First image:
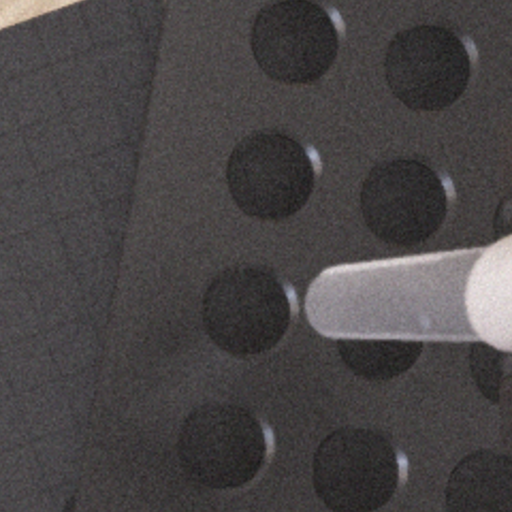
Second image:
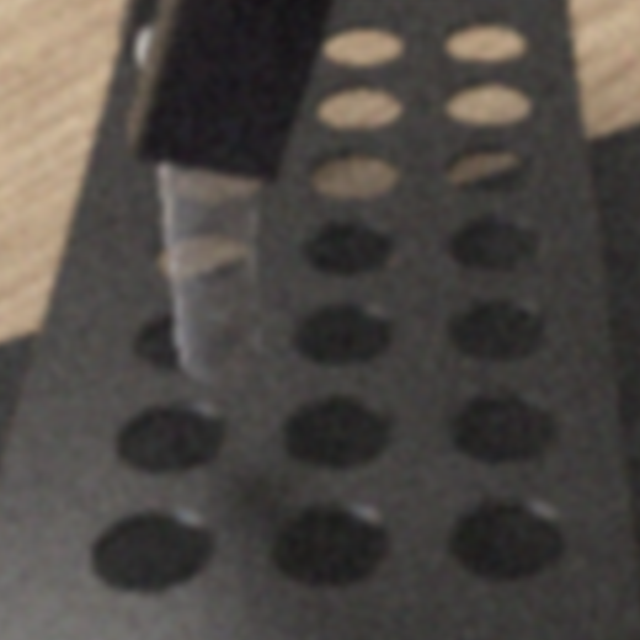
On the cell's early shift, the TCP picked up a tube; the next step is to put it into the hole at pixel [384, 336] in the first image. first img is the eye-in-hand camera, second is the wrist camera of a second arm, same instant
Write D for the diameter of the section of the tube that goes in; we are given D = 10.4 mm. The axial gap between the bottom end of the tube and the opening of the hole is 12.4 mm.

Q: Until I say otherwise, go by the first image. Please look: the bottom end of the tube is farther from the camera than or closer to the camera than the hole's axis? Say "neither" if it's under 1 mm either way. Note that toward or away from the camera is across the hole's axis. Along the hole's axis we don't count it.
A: closer
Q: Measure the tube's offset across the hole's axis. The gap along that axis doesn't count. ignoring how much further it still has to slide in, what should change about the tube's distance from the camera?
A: make it farther
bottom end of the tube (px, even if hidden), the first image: (336, 302)
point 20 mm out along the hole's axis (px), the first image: (464, 312)
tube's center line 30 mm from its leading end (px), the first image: (471, 295)
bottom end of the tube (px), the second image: (222, 359)
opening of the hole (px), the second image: (338, 431)
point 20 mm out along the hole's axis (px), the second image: (328, 309)
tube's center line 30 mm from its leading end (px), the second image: (206, 187)
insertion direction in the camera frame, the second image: [0.01, 0.84, 0.54]
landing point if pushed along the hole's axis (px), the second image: (230, 433)
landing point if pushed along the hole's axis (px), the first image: (297, 318)
